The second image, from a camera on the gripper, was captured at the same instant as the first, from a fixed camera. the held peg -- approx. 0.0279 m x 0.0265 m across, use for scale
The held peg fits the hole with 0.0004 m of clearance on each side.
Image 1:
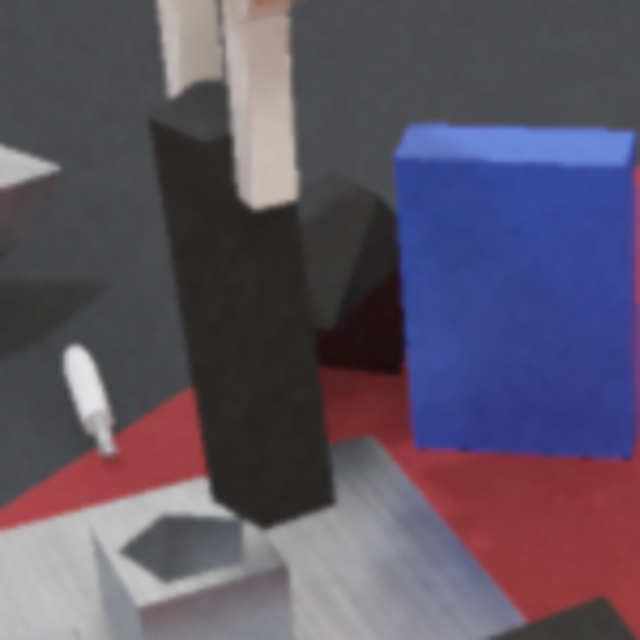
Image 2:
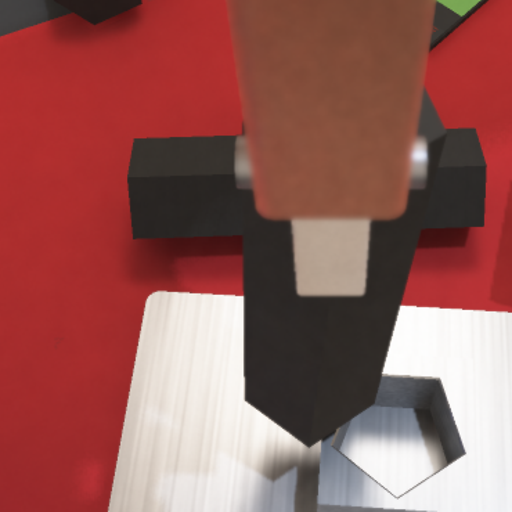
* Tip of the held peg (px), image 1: [278, 491]
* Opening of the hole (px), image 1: [187, 544]
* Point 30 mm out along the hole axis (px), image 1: [172, 426]
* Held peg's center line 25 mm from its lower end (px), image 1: [264, 395]
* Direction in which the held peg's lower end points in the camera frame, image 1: [0.09, 0.82, 0.56]
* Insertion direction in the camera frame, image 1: [0.06, 0.85, 0.52]
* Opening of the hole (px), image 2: [398, 428]
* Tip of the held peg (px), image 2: [309, 382]
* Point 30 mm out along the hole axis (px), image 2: [410, 375]
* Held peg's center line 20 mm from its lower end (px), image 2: [314, 340]
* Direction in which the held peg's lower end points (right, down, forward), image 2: [-0.07, 0.57, 0.82]
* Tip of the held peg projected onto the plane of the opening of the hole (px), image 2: [309, 400]
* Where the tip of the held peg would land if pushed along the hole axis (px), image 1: [282, 532]

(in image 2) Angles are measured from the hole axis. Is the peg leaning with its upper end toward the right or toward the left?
Its upper end is leaning toward the right.

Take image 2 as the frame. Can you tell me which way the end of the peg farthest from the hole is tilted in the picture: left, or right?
Right

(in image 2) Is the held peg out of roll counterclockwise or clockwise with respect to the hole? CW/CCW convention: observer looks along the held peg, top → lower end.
Counterclockwise

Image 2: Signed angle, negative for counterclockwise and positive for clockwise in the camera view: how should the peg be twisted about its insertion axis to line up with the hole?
3°

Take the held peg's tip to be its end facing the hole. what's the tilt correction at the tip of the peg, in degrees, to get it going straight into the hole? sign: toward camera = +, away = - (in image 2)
-2°

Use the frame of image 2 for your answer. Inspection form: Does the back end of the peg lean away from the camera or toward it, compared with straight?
The back end leans 2° away from the camera.

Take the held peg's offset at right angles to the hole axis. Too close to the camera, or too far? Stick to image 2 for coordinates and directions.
Too far.

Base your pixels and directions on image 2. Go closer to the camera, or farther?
Closer.

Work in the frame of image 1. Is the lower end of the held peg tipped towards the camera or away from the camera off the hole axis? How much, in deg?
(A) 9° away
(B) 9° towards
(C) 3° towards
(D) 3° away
D

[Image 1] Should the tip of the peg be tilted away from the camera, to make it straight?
No

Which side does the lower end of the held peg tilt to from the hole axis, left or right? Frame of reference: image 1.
Right
